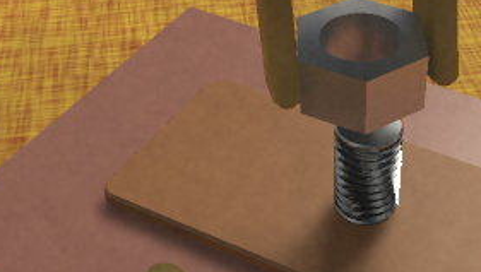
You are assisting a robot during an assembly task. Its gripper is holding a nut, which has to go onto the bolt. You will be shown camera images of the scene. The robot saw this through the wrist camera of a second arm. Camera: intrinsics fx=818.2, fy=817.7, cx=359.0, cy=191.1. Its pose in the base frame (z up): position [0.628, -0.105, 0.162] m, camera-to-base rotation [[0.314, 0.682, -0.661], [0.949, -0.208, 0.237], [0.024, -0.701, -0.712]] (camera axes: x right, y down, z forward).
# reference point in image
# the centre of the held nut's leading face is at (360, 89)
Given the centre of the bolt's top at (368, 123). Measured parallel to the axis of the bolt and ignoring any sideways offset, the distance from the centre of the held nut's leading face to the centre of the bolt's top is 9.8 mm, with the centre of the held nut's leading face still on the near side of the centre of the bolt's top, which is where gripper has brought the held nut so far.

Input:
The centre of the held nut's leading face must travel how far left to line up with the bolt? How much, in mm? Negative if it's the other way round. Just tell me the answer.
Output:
-2.2

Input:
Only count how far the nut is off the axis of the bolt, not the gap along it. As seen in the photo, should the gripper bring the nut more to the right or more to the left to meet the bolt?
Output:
It should bring it more to the right.

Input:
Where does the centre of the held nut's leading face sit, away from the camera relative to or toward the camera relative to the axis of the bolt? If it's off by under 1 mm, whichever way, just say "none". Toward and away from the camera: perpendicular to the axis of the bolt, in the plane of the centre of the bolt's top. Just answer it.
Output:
none

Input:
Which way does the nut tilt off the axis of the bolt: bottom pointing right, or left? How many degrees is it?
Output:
Right, 1°

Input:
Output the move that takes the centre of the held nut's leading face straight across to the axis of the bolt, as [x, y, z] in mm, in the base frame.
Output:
[0.3, 2.2, 0.0]

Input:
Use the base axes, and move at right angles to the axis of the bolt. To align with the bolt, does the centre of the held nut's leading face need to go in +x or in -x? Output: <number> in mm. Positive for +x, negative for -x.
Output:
0.3

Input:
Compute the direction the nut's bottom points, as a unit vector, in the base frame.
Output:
[0.00, 0.01, -1.00]

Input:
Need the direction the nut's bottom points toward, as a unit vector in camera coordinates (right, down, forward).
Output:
[-0.01, 0.70, 0.71]

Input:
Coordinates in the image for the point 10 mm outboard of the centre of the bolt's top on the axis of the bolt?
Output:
(370, 88)

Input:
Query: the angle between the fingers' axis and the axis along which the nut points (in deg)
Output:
18°

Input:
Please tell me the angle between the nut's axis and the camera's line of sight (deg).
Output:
52°

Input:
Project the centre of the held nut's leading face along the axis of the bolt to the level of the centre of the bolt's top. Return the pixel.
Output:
(358, 124)
